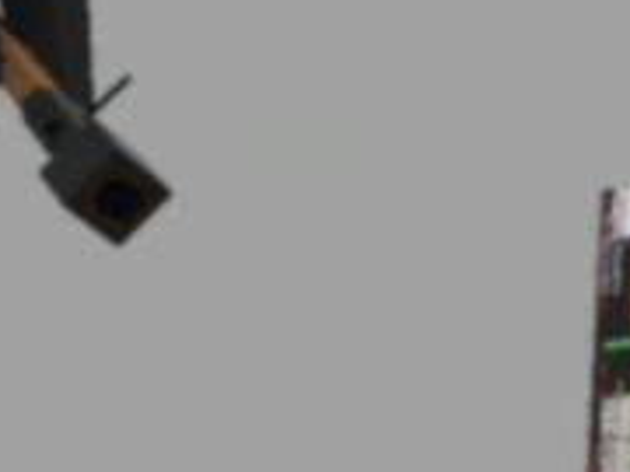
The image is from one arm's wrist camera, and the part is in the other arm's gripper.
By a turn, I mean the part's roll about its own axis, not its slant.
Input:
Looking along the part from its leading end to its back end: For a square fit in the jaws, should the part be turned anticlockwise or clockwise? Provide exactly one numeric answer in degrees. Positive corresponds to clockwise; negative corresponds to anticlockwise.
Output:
-17
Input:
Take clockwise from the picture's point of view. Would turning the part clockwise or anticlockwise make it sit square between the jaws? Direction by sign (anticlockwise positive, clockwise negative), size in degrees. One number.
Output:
17
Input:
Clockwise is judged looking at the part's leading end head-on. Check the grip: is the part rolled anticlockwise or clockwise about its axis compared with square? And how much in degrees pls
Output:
Clockwise, 17°
